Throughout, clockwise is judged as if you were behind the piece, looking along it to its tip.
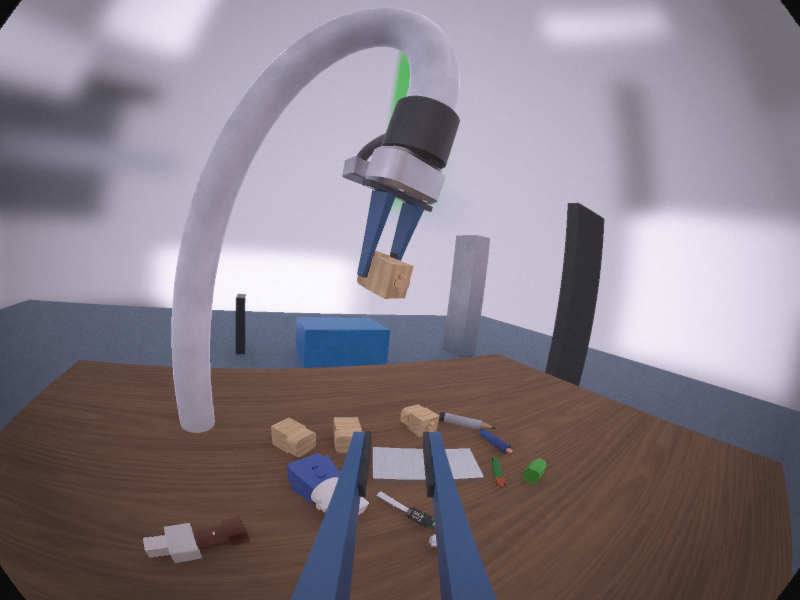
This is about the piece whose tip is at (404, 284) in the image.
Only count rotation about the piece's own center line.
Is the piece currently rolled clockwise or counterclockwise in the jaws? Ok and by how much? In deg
clockwise, 4 degrees
